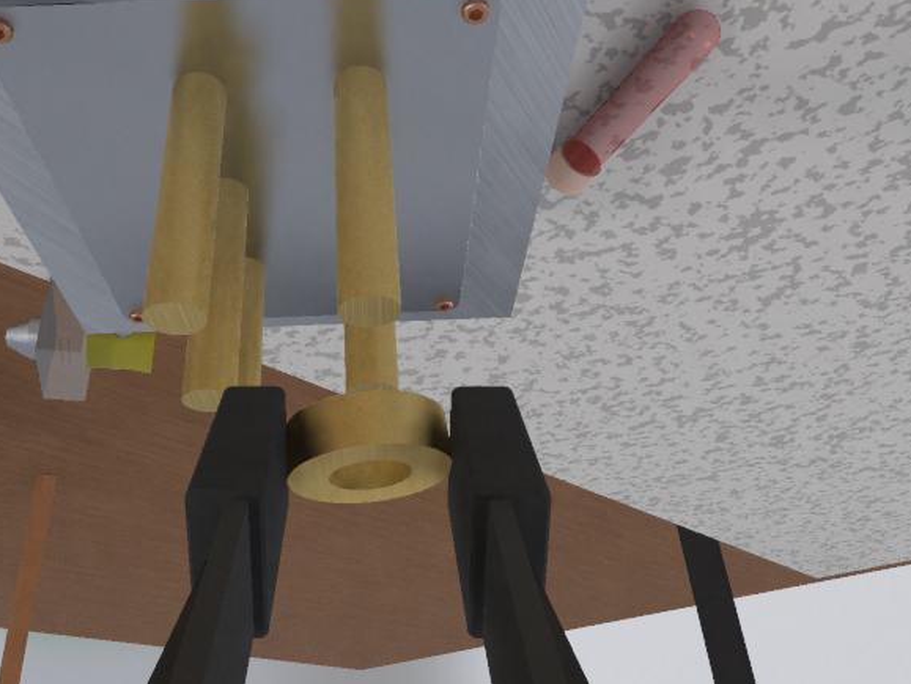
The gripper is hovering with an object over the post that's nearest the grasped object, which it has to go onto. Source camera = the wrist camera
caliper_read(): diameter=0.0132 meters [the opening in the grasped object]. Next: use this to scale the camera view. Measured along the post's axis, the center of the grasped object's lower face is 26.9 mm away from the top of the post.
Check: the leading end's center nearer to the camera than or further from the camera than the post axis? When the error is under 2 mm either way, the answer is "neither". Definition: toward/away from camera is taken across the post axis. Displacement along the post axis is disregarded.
nearer

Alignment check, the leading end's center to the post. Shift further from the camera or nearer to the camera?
further

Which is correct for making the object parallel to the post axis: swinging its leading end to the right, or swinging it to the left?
right

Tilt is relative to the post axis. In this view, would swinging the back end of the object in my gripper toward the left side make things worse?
No

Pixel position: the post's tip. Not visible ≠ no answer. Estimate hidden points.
(369, 311)

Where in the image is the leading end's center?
(365, 423)

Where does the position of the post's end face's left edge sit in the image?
(337, 312)

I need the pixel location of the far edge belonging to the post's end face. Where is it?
(369, 327)

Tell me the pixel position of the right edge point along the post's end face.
(401, 310)

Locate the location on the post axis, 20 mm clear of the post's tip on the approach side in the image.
(373, 408)

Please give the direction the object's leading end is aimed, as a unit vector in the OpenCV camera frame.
[-0.10, -0.82, 0.56]

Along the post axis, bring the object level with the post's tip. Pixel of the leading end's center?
(360, 284)

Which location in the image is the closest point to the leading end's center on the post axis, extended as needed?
(374, 446)
